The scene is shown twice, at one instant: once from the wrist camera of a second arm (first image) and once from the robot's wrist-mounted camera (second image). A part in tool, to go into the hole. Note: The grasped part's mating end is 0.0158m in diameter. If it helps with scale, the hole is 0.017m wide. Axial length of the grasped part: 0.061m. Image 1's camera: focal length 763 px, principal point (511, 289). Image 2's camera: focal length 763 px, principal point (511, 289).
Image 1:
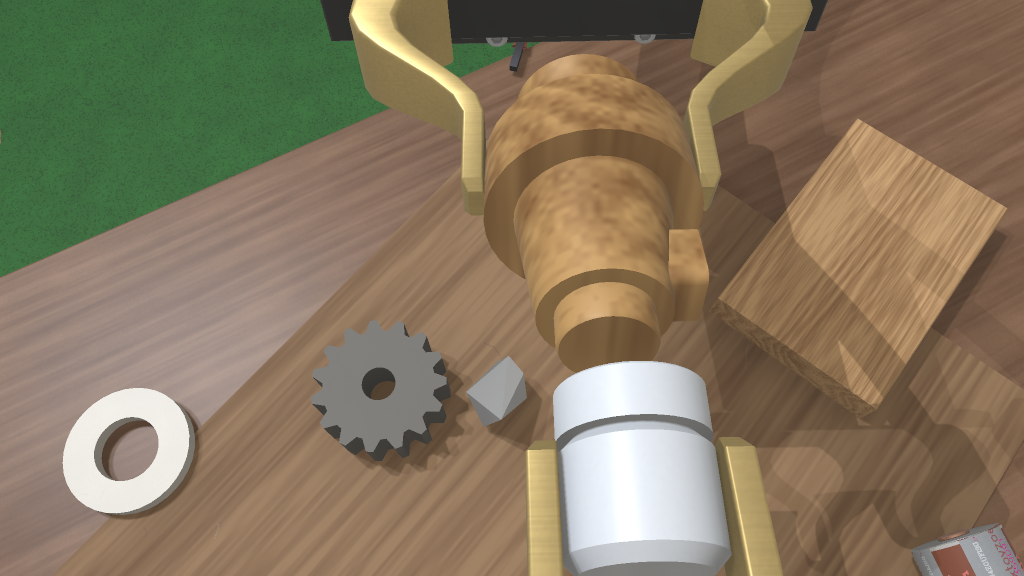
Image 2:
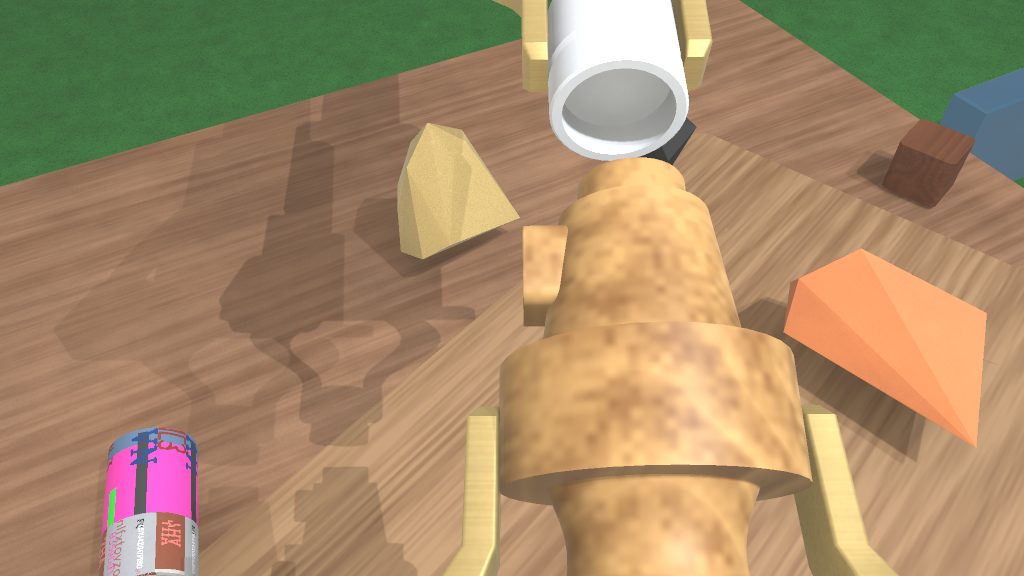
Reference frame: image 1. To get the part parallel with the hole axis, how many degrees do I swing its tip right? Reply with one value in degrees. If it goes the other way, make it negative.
-2
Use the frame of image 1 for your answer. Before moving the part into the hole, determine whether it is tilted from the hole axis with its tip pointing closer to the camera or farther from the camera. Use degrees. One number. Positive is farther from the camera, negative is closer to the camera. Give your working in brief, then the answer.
Tip at (608, 348)
50 mm back along its center line: (583, 145)
If it were straight, that would be at (587, 103)
The difference has a component of 36.7 px farther from the camera
At about 3.67 px/mm, that's 36.7 / 3.67 = 10.0 mm
Its tail end leans asin(10.0 / 50) = 12° that way, so its tip points closer to the camera
=> -12
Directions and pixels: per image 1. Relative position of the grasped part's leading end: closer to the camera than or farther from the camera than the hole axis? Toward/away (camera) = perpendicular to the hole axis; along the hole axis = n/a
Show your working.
Image 1: tip at (608, 348), hole at (628, 392)
Image 2: tip at (630, 184), hole at (618, 114)
Let g be the gap along the axis, d the offset away from image 1's camera, and s the offset to the right in image 1
s ≈ -2.2 mm
In image 1 it looks 6.6 mm out along the axis: 0.92 g - 0.39 d = 6.6
In image 2 it looks 10.4 mm out along the axis: 0.69 g + 0.69 d - 0.22 s = 10.4
Solving: g = 9.3 mm, d = 5.1 mm
=> farther
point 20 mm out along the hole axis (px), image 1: (616, 269)
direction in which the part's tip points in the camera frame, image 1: [0.01, 0.74, -0.68]
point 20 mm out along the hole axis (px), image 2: (629, 217)
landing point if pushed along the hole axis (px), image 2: (625, 139)
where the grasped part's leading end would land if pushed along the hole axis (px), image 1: (613, 407)
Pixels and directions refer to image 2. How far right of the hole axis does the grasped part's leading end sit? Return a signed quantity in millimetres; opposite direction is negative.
0.5
